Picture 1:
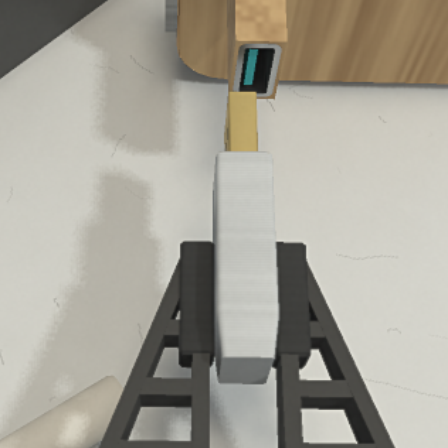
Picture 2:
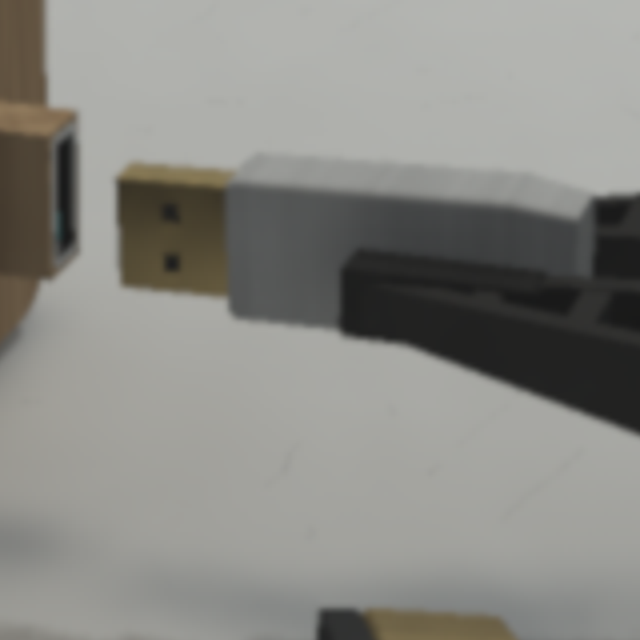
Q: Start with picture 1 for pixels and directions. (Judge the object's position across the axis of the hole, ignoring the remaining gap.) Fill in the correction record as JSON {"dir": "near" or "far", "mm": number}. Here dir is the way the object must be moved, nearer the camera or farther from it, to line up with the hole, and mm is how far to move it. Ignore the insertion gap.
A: {"dir": "near", "mm": 1}
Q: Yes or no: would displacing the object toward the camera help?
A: Yes
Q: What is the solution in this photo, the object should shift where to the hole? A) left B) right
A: B
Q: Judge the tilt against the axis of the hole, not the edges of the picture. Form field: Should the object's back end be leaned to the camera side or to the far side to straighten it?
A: The back end should be leaned 2° to the far side.
